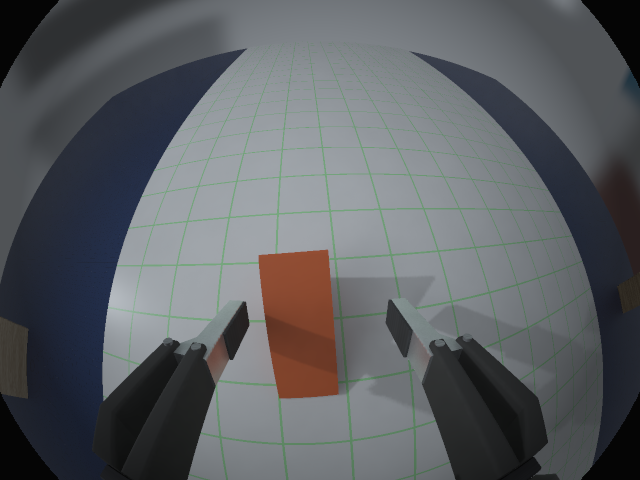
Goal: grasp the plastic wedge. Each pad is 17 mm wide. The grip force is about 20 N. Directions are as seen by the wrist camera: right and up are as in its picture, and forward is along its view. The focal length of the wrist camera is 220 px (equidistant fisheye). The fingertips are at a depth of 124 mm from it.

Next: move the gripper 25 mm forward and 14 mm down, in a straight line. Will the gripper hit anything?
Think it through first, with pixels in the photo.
Path of the gripper's tip: [317, 314] to [317, 321]
Height above the table: 25 mm to -4 mm
After 20 mm, a finger hits the table at [254, 328].
Answer: Yes

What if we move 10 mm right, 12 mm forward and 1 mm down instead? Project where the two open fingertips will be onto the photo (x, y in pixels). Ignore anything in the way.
[267, 309] and [395, 306]

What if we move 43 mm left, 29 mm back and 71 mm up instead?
[159, 189] and [313, 177]

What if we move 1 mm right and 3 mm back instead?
[247, 315] and [389, 313]

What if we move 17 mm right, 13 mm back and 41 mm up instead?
[267, 246] and [424, 244]

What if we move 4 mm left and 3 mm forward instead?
[243, 311] and [379, 310]
